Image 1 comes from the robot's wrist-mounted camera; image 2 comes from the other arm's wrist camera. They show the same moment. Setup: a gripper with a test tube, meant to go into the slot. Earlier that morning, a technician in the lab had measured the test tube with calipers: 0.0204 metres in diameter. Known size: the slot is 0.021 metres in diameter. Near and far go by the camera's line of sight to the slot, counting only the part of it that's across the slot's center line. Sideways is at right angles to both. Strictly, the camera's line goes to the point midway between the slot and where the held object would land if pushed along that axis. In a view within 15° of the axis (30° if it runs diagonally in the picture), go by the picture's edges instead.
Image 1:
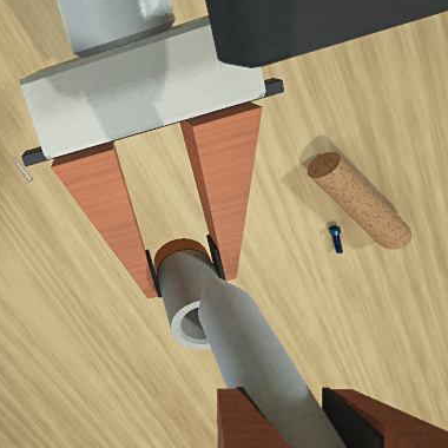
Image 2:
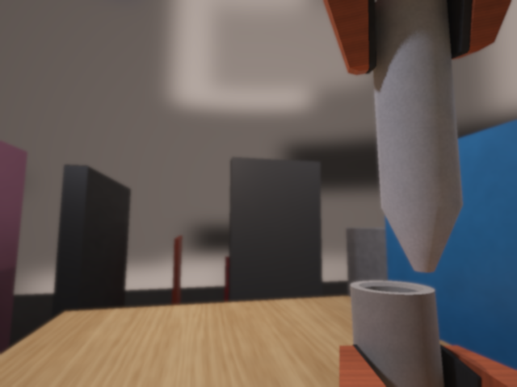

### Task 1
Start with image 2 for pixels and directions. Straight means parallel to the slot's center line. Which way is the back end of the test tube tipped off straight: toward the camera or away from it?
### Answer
The back end is tipped toward the camera.
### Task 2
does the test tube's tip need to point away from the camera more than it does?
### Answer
no
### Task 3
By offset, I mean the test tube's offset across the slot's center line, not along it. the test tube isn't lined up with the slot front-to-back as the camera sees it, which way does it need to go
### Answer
back, away from the camera
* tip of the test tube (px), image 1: (210, 280)
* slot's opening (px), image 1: (204, 325)
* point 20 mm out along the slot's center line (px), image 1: (217, 362)
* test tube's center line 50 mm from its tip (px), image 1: (264, 384)
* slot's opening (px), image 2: (390, 286)
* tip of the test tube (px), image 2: (424, 270)
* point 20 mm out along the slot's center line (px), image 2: (386, 236)
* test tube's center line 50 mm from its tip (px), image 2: (412, 100)
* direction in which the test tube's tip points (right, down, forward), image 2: [0.03, 1.00, -0.06]
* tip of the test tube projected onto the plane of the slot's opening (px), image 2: (427, 309)
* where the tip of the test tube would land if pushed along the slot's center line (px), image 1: (203, 263)
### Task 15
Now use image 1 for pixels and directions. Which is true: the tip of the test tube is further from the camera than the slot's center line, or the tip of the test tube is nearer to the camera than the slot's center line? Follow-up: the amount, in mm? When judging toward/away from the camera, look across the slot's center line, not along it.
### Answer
nearer, 35 mm
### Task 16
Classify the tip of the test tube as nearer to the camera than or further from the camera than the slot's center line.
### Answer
nearer
